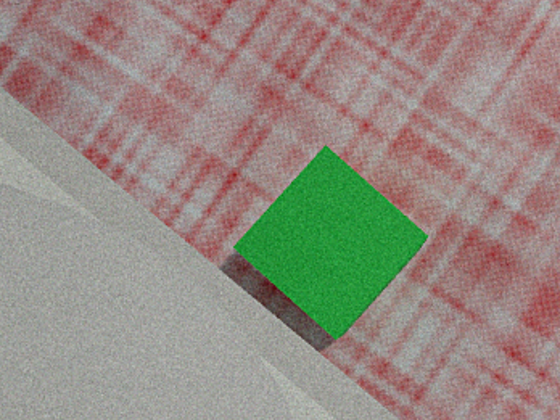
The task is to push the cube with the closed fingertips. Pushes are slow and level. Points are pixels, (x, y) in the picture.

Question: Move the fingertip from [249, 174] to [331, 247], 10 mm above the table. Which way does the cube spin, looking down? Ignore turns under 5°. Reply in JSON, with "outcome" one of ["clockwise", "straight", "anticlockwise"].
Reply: {"outcome": "straight"}
